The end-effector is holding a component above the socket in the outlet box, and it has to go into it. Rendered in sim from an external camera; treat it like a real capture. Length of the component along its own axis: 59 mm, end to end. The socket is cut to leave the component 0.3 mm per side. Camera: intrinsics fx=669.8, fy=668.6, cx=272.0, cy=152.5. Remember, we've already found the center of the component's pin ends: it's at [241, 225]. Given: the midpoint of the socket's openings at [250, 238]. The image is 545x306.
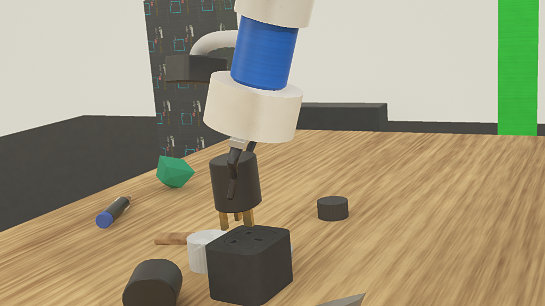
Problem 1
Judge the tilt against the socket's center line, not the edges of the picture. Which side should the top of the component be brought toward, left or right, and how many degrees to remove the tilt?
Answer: Right, 3°
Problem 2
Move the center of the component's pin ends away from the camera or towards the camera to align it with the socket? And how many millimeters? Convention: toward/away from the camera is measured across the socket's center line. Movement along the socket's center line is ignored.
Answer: Can't tell exactly from this view: somewhere between 7.0 mm towards and 4.0 mm away. A closer look or another angle would help.
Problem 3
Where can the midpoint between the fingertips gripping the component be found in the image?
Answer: [236, 190]
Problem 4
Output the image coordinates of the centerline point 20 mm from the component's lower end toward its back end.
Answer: [238, 203]
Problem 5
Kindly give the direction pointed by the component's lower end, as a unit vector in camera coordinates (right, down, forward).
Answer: [0.11, 0.96, 0.25]
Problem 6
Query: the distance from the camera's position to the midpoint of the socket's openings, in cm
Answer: 56.5 cm
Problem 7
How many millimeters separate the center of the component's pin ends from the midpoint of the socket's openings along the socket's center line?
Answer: 10.2 mm
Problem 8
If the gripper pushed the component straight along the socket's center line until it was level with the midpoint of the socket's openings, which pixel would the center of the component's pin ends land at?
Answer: [242, 237]
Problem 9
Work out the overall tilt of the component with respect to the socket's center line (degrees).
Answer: 3
